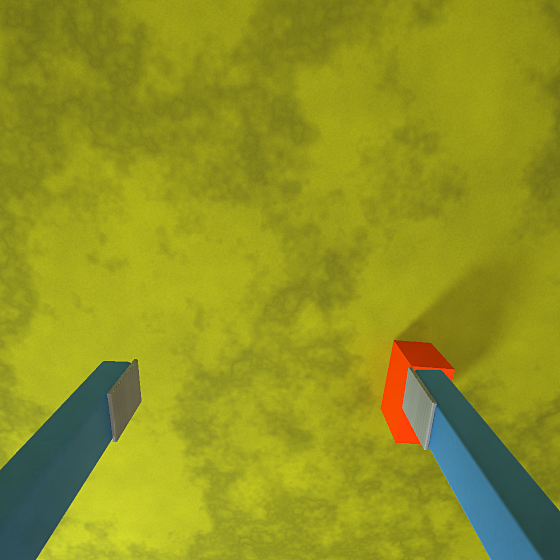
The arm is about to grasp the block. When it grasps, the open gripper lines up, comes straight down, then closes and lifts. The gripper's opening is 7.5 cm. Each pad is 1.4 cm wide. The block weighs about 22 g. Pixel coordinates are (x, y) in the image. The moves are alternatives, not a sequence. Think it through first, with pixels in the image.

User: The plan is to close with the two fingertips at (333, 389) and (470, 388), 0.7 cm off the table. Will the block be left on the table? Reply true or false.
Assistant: Way in: clear.
The fingers overlap it by 2.0 cm from their tips.
Width at the pads: 2.1 cm
Once gripped, the pads press on it head-on.
Weight: about 22 g
Center of mass: (413, 390), 0.3 cm horizontally from the middle of where it's gripped
The pads can hold that.
Answer: false

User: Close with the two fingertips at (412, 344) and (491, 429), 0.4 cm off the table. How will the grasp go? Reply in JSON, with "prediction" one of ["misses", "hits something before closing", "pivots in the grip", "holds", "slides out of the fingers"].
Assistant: Way in: a finger hits the block at (430, 366).
Answer: {"prediction": "hits something before closing"}

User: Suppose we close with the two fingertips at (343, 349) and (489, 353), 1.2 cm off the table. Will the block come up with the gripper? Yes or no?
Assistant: Way in: clear.
The fingers overlap it by 1.5 cm from their tips.
Width at the pads: 2.0 cm
Once gripped, the pads press on it head-on.
Weight: about 22 g
Center of mass: (413, 390), 2.0 cm horizontally from the middle of where it's gripped
The pads can hold that.
Answer: Yes

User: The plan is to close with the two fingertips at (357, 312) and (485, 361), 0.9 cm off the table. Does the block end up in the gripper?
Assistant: Way in: clear.
The fingers overlap it by 1.9 cm from their tips.
They meet a corner or a slope.
That's too steep for friction to hold.
Answer: No.

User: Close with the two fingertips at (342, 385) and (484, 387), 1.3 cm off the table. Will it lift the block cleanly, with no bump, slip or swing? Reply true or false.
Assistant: Way in: clear.
The fingers overlap it by 1.5 cm from their tips.
Width at the pads: 2.1 cm
Once gripped, the pads press on it head-on.
Weight: about 22 g
Center of mass: (413, 390), 0.2 cm horizontally from the middle of where it's gripped
The pads can hold that.
Answer: true

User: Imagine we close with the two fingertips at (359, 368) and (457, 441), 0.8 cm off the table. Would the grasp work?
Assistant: Way in: clear.
The fingers overlap it by 1.9 cm from their tips.
Width at the pads: 2.9 cm
Once gripped, the pads press on it head-on.
Weight: about 22 g
Center of mass: (413, 390), 1.2 cm horizontally from the middle of where it's gripped
The pads can hold that.
Answer: Yes.

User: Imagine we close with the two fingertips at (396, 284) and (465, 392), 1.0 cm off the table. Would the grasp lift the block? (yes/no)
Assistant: Way in: clear.
The fingers overlap it by 1.8 cm from their tips.
They meet a corner or a slope.
That's too steep for friction to hold.
Answer: no

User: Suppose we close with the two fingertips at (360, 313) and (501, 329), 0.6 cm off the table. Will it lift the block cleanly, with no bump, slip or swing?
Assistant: Way in: clear.
Between the pads: nothing. They close 0.8 cm to the side of it.
Answer: No
